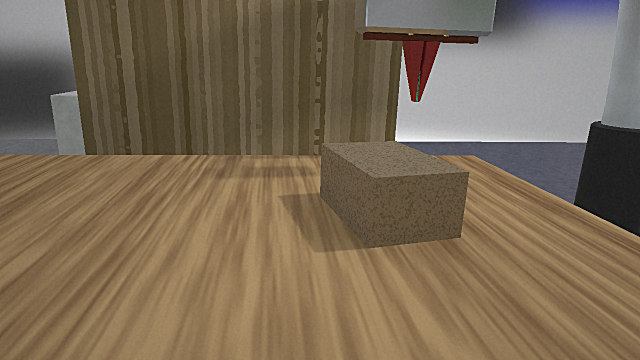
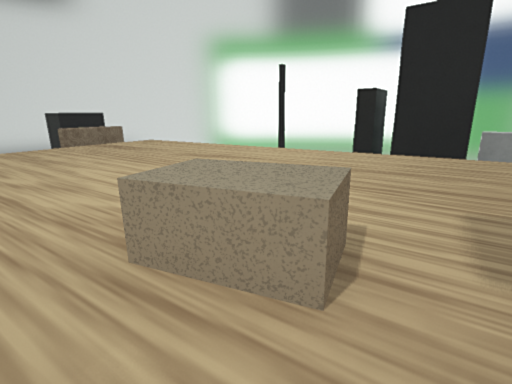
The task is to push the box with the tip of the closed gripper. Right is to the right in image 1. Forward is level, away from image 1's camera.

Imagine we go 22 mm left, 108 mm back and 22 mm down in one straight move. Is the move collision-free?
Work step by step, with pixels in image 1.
Path of the gripper's tip: (415, 101) to (414, 144)
Height above the table: 61 mm to 39 mm
Nothing is in the way.
Answer: Yes
